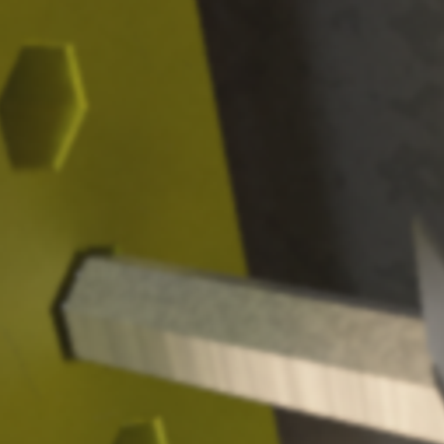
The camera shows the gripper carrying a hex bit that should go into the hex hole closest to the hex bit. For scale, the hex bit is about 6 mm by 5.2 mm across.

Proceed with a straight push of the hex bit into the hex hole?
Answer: Yes. It's lined up and straight, so guide it straight in.
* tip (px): (93, 304)
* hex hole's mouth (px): (91, 304)
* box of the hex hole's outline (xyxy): [53, 248, 127, 360]
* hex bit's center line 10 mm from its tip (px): (258, 339)

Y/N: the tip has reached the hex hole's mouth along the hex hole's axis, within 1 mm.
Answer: yes
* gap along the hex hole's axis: 0.2 mm
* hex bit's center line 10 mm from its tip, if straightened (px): (258, 338)
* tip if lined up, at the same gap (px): (93, 304)
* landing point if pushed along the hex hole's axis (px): (91, 304)
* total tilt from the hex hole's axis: 0°
